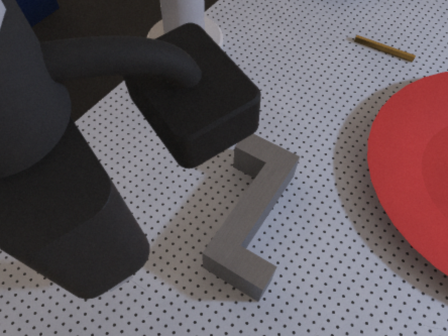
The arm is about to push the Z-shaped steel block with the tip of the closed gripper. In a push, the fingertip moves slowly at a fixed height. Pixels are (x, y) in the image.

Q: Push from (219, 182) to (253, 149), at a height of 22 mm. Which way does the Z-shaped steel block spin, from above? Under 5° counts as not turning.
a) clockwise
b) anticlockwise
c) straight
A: a
